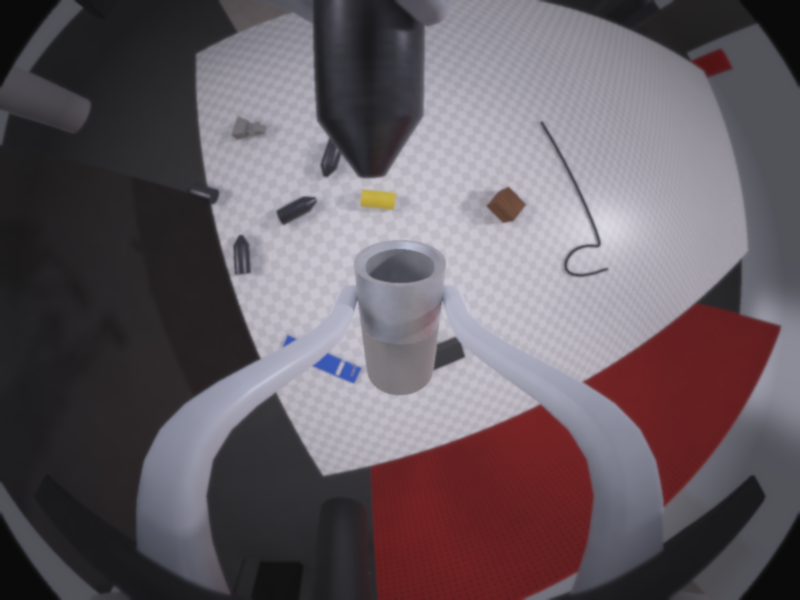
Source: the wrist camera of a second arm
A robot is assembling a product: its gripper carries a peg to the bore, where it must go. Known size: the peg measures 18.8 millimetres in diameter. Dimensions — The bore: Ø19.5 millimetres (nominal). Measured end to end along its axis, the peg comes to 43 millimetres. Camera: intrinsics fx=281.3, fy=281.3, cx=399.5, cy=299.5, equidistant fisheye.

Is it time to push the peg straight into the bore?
Not yet. Shift the peg 5.9 mm right and 15.0 mm away from the camera. Then slide it straight in.
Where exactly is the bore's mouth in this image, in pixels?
(400, 259)
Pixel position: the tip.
(372, 175)
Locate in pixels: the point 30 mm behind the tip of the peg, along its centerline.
(368, 20)
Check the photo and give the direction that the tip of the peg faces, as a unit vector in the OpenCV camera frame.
[0.00, 0.79, 0.61]
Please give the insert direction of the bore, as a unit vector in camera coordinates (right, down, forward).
[0.00, 0.79, 0.61]
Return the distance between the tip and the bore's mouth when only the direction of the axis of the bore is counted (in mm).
27.1 mm
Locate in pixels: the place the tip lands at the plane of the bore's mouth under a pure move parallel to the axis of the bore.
(377, 292)
